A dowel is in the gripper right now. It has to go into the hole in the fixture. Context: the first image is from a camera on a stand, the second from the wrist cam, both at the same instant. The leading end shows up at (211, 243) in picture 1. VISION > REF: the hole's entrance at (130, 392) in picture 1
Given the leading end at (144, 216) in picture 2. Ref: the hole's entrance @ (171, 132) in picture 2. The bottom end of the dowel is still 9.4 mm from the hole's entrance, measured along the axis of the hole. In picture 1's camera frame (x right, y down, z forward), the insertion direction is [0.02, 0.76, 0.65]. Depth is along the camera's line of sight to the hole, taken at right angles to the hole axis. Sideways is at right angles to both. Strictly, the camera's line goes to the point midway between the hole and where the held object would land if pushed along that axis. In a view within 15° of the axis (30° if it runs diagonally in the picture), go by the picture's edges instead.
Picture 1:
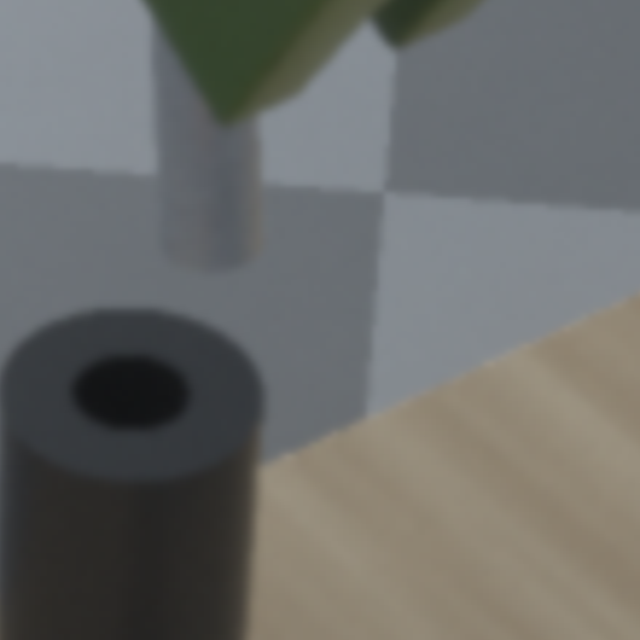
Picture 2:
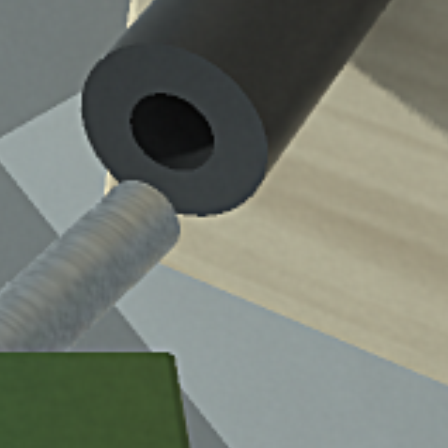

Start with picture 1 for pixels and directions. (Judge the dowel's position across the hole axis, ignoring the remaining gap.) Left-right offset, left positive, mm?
-3.2 mm
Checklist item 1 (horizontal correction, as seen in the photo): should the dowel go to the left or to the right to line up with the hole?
Left
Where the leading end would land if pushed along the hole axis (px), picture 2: (217, 121)
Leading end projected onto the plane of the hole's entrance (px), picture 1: (201, 407)
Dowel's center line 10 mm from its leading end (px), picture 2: (32, 322)
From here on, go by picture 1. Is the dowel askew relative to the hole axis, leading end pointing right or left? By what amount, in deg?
4° right
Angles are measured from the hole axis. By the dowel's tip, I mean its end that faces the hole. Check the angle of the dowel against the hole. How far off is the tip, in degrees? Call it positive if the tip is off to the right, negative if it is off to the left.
+4°
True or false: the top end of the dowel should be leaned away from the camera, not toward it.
False
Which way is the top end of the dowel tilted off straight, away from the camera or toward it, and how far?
Away from the camera, 6 degrees
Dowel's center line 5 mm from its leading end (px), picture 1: (208, 145)
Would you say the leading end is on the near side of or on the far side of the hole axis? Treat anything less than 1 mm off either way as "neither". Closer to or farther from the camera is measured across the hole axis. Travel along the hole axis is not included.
neither
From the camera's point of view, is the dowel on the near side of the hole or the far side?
The near side.
